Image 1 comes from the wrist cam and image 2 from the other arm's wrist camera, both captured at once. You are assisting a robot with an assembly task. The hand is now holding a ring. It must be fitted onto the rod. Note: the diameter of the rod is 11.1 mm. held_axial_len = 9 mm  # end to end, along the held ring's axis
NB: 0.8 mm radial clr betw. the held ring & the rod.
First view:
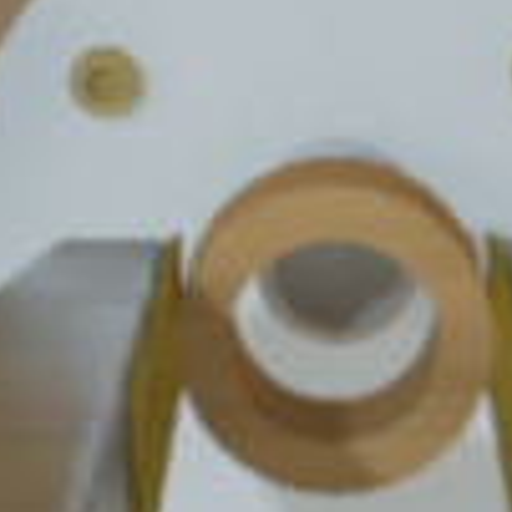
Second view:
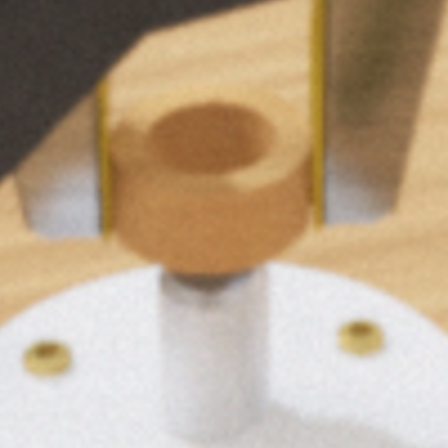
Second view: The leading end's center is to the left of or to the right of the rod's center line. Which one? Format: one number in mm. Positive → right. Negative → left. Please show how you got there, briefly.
Leading end at (211, 216), rod at (213, 266)
Gap along the axis ≈ 6.3 mm
Pushed straight on, it lands at (212, 270)
Its miss has a component of 1.4 px left
Scale that way ≈ 10.29 px/mm
Offset = 1.4 / 10.29 = 0.1 mm
=> -0.1

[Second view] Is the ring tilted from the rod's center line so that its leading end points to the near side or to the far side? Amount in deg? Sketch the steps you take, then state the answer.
Leading end at (211, 216)
10 mm back along its center line: (211, 129)
If it were straight, that would be at (211, 129)
The difference has a component of 0.1 px to the far side
At about 5.82 px/mm, that's 0.1 / 5.82 = 0.0 mm
Its rear end leans asin(0.0 / 10) = 0° that way
=> 0 degrees
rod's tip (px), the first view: (336, 268)
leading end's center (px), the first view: (334, 303)
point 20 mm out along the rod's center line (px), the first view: (337, 354)
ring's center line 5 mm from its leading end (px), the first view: (334, 324)
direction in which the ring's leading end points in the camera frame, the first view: [0.00, -0.14, 0.99]
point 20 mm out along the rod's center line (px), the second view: (212, 93)
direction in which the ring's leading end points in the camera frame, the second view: [-0.05, 0.92, 0.40]
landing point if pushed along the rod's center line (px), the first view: (334, 277)

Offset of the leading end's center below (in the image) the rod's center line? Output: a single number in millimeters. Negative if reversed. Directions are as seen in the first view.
0.6

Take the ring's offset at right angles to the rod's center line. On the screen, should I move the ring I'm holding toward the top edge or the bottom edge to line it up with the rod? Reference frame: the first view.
top
